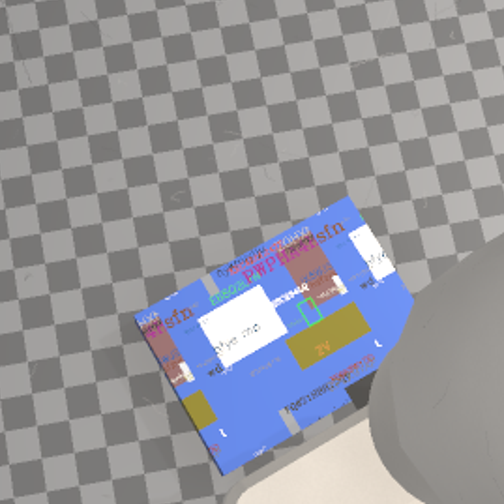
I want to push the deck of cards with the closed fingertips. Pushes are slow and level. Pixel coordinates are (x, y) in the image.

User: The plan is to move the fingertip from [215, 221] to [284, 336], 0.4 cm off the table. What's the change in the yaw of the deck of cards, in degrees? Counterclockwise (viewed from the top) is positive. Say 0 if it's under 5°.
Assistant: 0
